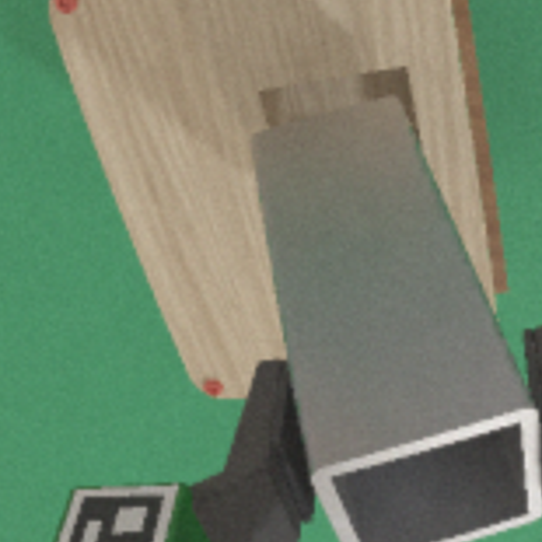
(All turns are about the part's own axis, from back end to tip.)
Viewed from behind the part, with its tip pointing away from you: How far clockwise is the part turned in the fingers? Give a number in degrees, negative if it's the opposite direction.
1
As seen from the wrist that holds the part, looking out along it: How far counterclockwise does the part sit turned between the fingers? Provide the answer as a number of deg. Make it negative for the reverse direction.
-1
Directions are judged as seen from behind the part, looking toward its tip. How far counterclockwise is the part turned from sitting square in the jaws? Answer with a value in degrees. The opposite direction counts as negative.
-1
